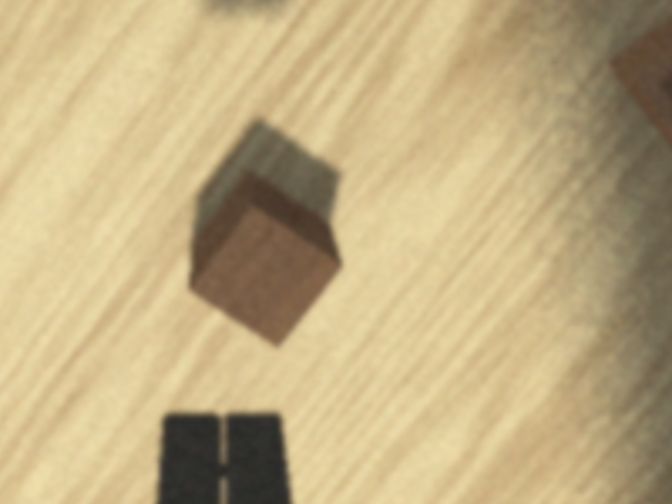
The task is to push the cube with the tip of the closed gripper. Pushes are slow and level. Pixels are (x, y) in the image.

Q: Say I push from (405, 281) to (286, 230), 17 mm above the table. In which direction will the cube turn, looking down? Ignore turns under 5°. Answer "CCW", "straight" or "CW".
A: CCW
